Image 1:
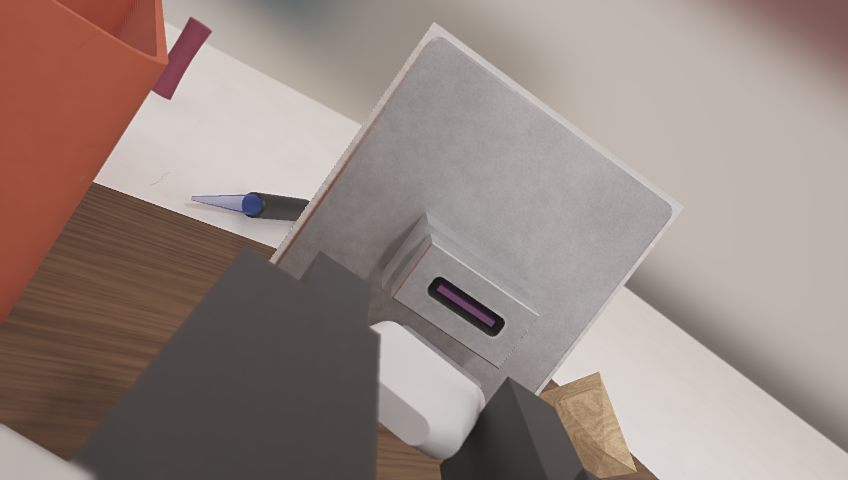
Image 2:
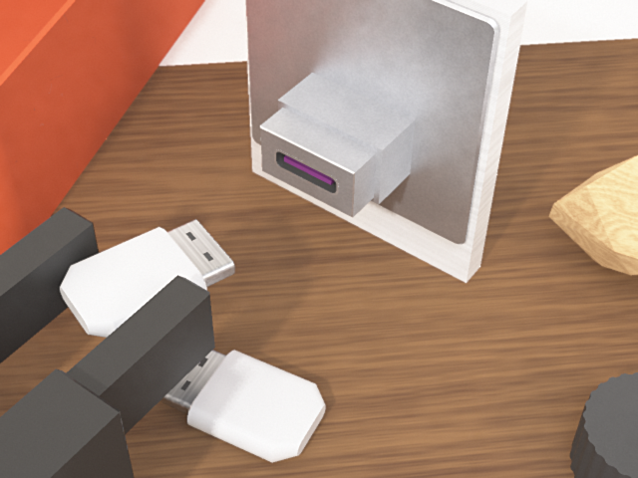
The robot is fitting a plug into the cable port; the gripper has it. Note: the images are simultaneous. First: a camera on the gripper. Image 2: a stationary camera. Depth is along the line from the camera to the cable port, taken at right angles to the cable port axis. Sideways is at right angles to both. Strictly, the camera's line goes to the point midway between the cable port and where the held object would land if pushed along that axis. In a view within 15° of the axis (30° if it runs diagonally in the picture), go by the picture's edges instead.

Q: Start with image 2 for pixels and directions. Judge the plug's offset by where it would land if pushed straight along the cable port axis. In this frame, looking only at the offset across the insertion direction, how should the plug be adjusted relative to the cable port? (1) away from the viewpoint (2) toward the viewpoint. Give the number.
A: 2

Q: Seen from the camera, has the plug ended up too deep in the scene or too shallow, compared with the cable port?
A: Too deep

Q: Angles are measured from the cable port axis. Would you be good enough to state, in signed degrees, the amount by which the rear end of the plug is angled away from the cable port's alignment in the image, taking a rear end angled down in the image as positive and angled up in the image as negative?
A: -16°

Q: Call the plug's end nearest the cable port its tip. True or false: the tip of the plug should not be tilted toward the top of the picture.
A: False

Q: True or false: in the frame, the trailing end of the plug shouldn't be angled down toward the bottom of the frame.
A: False

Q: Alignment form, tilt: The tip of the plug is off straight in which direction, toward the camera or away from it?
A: The tip is off straight by 10° toward the camera.
